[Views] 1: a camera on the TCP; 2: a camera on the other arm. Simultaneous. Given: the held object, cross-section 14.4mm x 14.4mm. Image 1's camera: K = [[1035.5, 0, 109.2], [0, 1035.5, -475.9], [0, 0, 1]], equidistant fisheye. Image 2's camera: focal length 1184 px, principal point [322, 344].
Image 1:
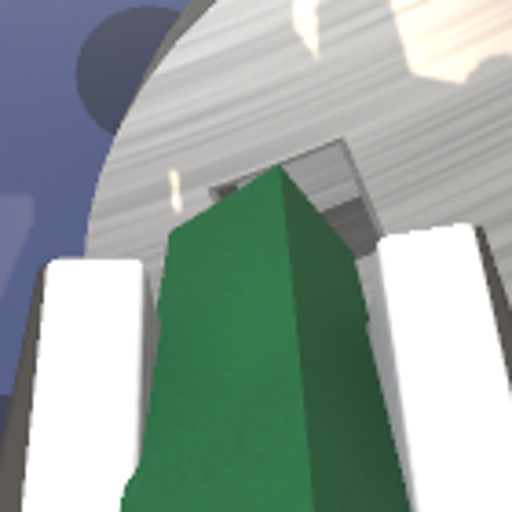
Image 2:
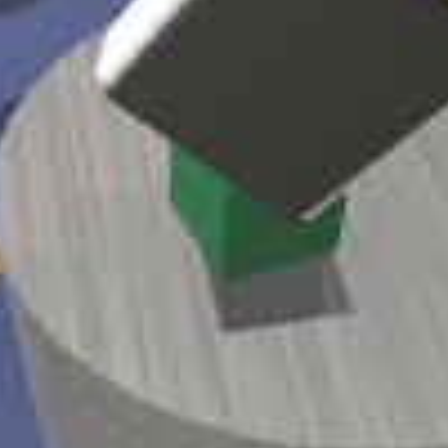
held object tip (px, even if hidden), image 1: [261, 241]
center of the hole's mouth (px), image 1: [301, 223]
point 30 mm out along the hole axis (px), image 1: [319, 319]
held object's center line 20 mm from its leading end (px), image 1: [265, 326]
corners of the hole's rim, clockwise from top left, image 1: [216, 192], [339, 145], [384, 251], [262, 298]
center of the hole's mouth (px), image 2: [276, 272]
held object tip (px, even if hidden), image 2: [252, 229]
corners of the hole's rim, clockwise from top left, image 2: [202, 239], [323, 221], [354, 307], [225, 328]
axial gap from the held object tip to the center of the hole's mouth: 11.3 mm
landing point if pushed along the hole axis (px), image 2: [254, 299]
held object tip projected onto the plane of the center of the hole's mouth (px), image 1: [259, 210]
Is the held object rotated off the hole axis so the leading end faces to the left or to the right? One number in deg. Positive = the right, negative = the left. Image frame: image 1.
0.7
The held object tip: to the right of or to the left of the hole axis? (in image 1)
left
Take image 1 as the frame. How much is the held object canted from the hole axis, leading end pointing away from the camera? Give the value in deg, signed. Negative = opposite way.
-5.3
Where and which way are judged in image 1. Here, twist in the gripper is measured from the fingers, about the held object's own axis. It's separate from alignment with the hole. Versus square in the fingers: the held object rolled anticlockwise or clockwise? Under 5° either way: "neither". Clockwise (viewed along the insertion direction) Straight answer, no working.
anticlockwise
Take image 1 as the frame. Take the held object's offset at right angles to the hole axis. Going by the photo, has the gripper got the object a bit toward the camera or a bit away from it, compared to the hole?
A bit toward the camera, 2.5 mm.
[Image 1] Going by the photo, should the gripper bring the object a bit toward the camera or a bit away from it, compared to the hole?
A bit away from the camera, 2.5 mm.
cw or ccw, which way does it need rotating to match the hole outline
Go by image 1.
cw
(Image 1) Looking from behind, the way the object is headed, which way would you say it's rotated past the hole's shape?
Counterclockwise.
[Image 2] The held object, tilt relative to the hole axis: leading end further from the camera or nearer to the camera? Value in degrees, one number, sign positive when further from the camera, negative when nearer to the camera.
1.0
